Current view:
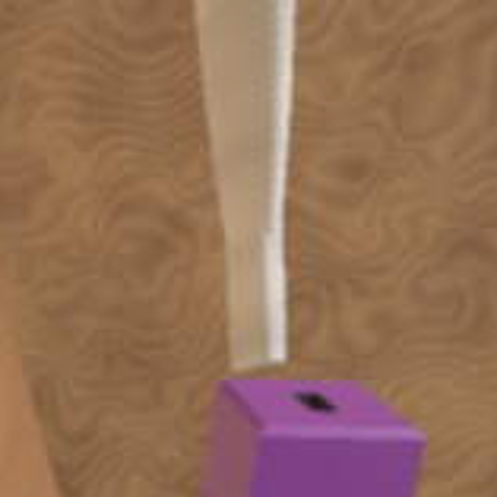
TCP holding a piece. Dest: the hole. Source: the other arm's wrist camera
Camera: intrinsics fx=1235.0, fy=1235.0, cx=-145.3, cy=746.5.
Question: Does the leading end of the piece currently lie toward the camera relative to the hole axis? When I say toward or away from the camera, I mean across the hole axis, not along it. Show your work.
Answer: Tip at x=257, y=366, hole at x=314, y=401
Gap along the axis ≈ 2.5 mm
Pushed straight in, it lands at x=249, y=421
Its miss has a component of 25.2 px toward the camera
Scale that way ≈ 4.77 px/mm
Offset = 25.2 / 4.77 = 5.3 mm
=> Yes
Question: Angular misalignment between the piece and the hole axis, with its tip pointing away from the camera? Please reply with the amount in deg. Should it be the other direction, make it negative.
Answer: -15
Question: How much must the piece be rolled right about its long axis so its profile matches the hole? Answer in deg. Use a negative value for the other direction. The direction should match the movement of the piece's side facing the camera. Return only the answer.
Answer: -12
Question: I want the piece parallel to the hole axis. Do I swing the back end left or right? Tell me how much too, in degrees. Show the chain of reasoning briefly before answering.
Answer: Tip at x=257, y=366
10 mm back along its center line: x=248, y=135
If it were straight, that would be at x=297, y=124
The difference has a component of 49.0 px left
At about 23.86 px/mm, that's 49.0 / 23.86 = 2.1 mm
Its back end leans asin(2.1 / 10) = 12° that way, so its tip points right
=> 12° right
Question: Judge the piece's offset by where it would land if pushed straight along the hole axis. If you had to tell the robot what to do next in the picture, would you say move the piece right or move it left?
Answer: I'd say move it right.
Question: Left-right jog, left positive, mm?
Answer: -2.9 mm
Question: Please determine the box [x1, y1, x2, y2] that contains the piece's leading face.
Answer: [231, 360, 285, 372]
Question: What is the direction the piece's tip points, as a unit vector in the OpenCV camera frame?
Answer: [0.10, 0.98, 0.18]
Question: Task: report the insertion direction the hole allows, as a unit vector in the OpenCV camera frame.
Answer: [-0.01, 0.88, 0.48]
